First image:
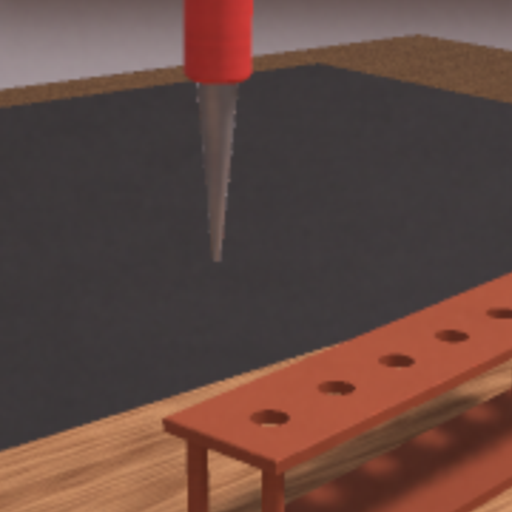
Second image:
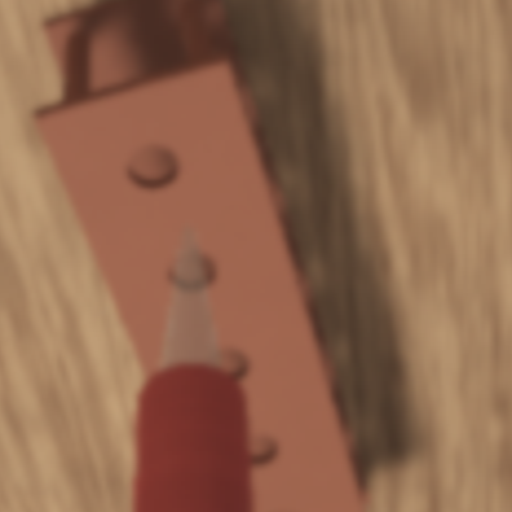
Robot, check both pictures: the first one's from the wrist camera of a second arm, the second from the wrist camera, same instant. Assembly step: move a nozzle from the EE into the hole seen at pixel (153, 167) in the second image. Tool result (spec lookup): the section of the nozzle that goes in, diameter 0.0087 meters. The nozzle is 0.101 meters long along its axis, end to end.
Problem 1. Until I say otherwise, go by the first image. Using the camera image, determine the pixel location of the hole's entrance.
x=269, y=417

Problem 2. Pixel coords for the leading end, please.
x=216, y=260

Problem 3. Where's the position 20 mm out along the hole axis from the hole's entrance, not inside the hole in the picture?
x=270, y=335

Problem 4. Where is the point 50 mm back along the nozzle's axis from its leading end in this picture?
x=218, y=22

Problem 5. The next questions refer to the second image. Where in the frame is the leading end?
x=188, y=230

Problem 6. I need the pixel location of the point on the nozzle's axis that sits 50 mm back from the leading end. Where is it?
x=192, y=460

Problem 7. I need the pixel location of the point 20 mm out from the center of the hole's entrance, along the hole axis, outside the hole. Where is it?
x=156, y=228

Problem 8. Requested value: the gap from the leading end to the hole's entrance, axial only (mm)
38.2 mm

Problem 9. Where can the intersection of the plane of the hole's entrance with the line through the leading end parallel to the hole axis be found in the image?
x=176, y=111

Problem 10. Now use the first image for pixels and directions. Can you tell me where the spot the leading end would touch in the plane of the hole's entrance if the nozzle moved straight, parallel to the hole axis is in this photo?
x=217, y=421

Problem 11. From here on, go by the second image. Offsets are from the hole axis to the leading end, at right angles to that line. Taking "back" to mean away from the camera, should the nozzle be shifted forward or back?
back

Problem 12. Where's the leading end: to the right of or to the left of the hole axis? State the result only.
Right

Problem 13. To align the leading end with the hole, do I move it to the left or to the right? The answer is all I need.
Left
